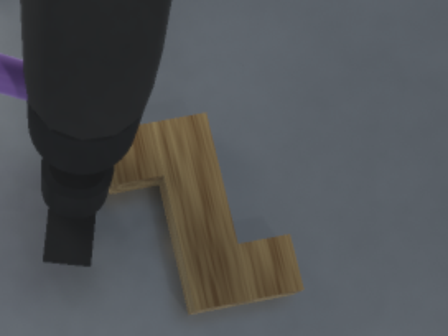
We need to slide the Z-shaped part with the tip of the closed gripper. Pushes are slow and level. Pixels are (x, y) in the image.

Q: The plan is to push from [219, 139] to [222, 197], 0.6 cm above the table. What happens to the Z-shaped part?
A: It slides along with almost no turn.
